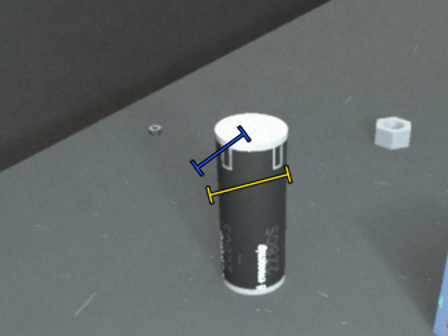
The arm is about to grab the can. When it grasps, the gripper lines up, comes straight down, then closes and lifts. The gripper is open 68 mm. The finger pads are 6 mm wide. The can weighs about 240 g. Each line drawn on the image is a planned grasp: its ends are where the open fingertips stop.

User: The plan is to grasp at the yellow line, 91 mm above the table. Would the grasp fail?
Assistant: No
